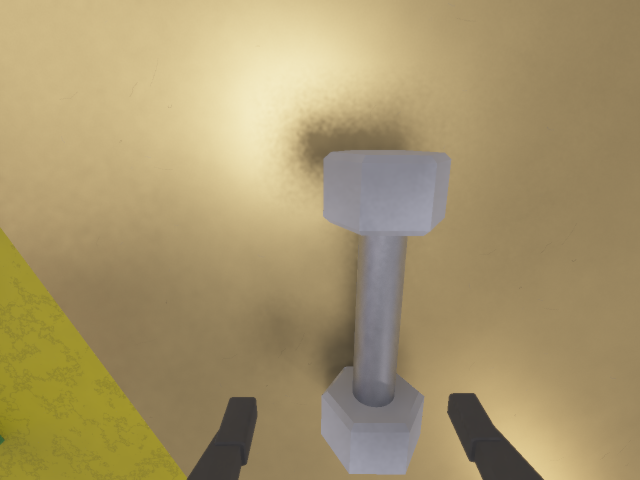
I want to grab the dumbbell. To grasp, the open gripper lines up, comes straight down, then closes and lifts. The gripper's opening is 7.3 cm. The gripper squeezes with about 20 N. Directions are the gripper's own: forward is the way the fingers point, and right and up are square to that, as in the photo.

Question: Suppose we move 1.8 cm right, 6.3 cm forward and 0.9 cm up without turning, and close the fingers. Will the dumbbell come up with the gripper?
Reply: Yes.

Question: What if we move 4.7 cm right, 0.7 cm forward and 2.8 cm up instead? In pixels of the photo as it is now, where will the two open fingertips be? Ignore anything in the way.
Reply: (378, 331) and (572, 327)

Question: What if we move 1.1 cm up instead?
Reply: (255, 383) and (449, 380)
